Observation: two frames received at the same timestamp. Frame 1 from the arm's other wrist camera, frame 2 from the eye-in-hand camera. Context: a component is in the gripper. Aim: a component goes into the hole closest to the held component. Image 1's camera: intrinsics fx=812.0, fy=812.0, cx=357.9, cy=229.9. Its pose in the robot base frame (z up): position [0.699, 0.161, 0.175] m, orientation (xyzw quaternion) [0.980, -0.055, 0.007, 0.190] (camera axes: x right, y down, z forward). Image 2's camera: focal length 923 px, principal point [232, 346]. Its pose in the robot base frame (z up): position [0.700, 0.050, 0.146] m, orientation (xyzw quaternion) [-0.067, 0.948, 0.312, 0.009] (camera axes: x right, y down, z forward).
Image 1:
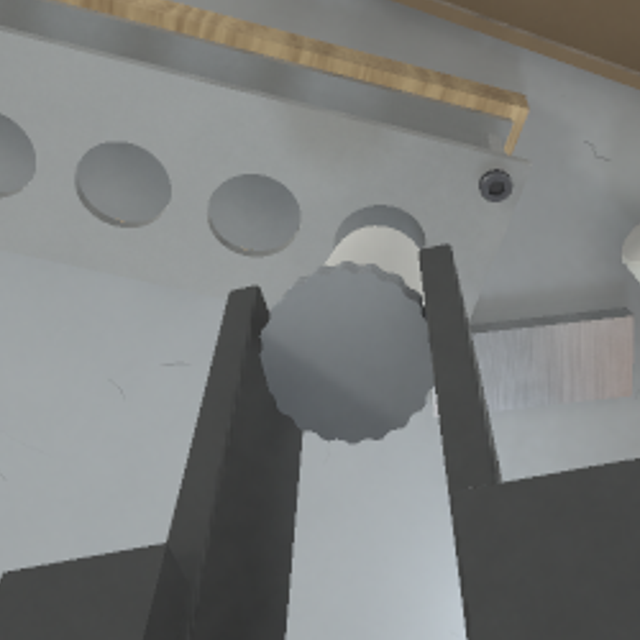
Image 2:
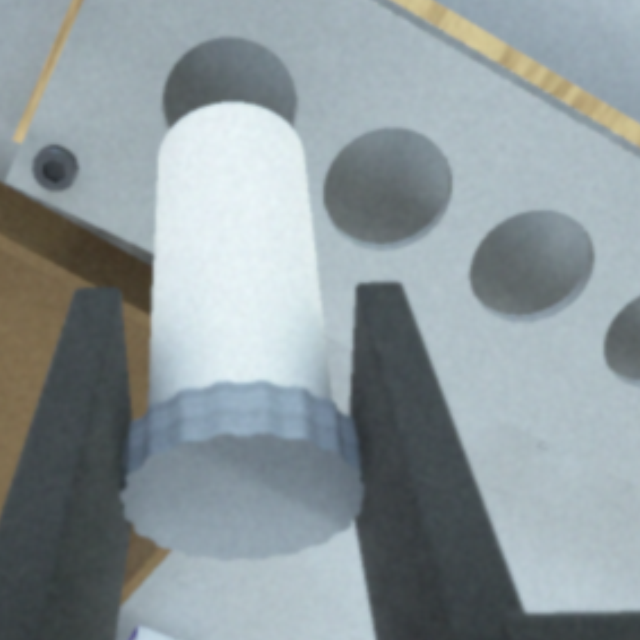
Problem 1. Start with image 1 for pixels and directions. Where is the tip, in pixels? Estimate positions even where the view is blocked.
[377, 273]
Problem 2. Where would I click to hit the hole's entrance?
[379, 246]
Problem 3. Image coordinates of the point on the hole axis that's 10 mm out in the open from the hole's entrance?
[381, 272]
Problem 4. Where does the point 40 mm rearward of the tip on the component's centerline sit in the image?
[354, 338]
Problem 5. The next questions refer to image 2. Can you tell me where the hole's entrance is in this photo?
[229, 106]
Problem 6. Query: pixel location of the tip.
[231, 158]
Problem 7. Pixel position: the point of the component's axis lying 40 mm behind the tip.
[240, 425]
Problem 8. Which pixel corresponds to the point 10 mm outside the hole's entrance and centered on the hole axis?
[229, 128]
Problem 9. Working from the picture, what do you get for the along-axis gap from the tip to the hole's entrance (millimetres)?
14 mm
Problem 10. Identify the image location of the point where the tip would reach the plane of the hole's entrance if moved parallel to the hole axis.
[230, 126]
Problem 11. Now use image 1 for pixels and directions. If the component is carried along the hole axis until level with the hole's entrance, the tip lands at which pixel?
[376, 235]
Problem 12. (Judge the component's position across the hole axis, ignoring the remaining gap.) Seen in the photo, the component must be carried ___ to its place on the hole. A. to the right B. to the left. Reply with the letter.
A
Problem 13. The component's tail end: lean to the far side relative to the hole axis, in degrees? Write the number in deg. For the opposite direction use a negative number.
-20
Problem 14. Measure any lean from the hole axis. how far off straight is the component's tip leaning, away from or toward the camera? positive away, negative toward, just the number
+20°
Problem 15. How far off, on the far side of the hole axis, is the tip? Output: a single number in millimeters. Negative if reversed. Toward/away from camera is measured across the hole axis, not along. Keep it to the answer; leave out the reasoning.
-3
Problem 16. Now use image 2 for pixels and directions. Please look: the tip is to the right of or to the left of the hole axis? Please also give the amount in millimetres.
0 mm
